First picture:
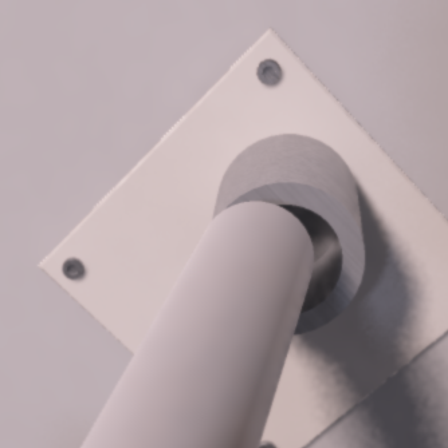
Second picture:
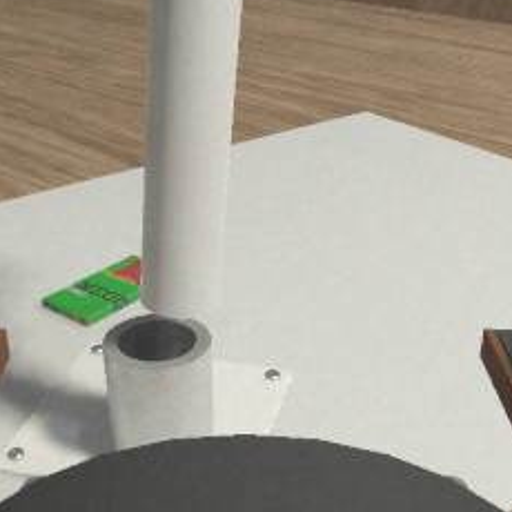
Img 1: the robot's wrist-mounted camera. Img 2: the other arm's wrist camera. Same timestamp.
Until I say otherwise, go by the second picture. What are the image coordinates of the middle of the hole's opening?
(157, 340)

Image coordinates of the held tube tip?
(179, 301)

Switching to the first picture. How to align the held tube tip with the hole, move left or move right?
right

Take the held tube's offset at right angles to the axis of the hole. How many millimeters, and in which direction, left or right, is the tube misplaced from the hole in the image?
4.8 mm, left

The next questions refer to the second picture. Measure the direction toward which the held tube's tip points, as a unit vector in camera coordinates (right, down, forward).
[-0.09, 0.87, 0.48]

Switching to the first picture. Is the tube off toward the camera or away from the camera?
toward the camera

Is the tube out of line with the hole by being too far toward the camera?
Yes

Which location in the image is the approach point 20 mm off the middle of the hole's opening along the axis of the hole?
(282, 302)

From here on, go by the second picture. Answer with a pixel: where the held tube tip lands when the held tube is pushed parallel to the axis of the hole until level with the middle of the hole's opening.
(181, 344)

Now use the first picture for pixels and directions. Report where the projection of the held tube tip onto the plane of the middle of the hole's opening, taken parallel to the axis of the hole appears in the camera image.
(258, 235)

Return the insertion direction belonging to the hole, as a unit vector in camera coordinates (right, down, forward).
[0.11, -0.51, 0.85]

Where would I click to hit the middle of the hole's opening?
(284, 261)

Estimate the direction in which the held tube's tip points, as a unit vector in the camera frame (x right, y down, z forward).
[0.22, -0.51, 0.83]

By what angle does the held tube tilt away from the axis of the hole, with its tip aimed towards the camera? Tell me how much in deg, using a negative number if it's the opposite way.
1

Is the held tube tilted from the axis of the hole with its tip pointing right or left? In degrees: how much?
right, 6°

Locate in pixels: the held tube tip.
(256, 258)

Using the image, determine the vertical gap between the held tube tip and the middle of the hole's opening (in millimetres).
12.5 mm

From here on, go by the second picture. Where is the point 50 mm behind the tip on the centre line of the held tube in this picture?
(190, 96)

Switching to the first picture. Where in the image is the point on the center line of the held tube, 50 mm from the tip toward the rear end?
(202, 383)

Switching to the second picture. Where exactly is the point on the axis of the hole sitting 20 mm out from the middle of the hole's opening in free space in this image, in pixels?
(152, 270)

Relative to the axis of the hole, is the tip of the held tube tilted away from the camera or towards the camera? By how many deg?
towards, 3°

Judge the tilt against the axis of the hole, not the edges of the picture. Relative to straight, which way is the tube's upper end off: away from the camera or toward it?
Its upper end is off away from the camera.
